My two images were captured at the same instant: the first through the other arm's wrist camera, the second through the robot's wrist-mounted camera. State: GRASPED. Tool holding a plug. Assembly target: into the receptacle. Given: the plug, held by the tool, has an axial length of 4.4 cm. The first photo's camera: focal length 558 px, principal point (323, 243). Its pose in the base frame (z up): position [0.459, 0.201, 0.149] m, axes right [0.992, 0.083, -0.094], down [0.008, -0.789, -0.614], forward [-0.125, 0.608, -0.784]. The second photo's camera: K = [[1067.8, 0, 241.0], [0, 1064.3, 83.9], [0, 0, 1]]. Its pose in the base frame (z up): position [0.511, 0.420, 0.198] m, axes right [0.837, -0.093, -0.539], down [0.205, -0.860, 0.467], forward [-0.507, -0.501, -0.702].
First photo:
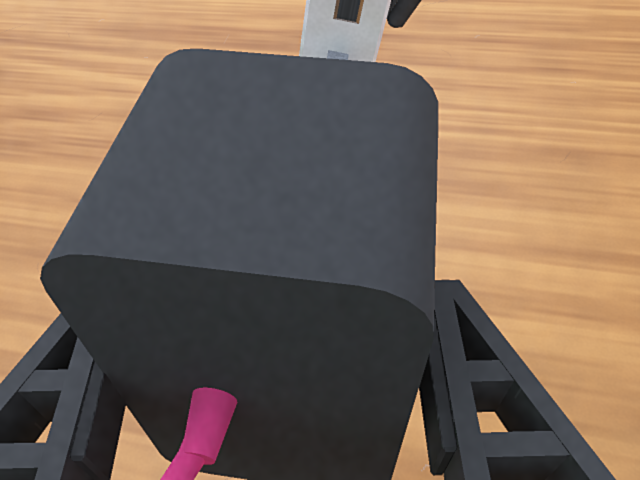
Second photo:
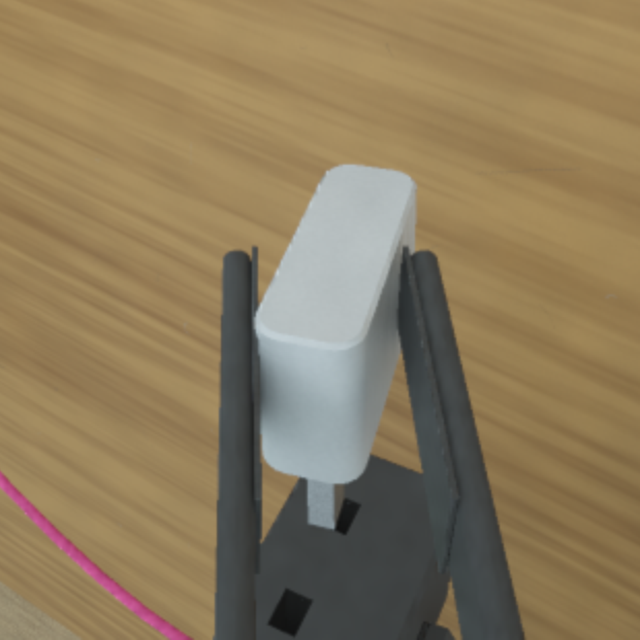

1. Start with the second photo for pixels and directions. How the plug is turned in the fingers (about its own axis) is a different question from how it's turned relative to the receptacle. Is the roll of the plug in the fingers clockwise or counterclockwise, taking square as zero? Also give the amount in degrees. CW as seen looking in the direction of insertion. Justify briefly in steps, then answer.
Across its leading end, its midline runs from (332, 455) to (356, 461)
Square in the fingers, that would run from (331, 459) to (356, 458)
So it's rolled about 19° clockwise
Answer: 19° clockwise

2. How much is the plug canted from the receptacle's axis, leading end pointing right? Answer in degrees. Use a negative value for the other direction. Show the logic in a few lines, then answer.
Leading end at (344, 458)
30 mm back along its center line: (343, 317)
If it were straight, that would be at (347, 322)
The difference has a component of 4.9 px left
At about 6.72 px/mm, that's 4.9 / 6.72 = 0.7 mm
Its tail end leans asin(0.7 / 30) = 1° that way, so its leading end points right
Answer: 1

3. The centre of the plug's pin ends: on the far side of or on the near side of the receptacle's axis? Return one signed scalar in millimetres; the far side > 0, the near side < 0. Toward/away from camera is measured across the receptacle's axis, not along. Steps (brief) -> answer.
The second photo: leading end at (344, 458), receptacle at (316, 561)
The first photo: leading end at (336, 68), receptacle at (269, 202)
Let g be the gap along the axis, d the offset away from the second photo's camera, and s the offset to the right in the second photo
s ≈ 4.4 mm
In the second photo it looks 15.5 mm out along the axis: 0.57 g + 0.82 d - 0.01 s = 15.5
In the first photo it looks 23.8 mm out along the axis: 0.75 g - 0.65 d - 0.09 s = 23.8
Solving: g = 30.4 mm, d = -2.2 mm
Answer: -2.2

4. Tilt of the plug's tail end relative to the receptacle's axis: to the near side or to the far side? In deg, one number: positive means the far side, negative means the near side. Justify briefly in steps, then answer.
Leading end at (344, 458)
30 mm back along its center line: (343, 317)
If it were straight, that would be at (347, 322)
The difference has a component of 4.9 px to the far side
At about 4.67 px/mm, that's 4.9 / 4.67 = 1.0 mm
Its tail end leans asin(1.0 / 30) = 2° that way, so its leading end points to the near side
Answer: 2

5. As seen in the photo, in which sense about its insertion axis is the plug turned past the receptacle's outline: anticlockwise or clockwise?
anticlockwise

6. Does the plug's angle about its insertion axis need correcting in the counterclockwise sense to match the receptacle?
No.
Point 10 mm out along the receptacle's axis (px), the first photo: (283, 150)
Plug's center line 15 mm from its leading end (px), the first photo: (344, 21)
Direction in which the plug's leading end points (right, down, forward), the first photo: [-0.11, 0.76, -0.64]
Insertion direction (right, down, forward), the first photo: [-0.14, 0.77, -0.62]
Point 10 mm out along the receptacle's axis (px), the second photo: (316, 525)
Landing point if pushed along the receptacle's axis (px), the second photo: (340, 573)
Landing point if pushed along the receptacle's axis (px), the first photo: (306, 204)
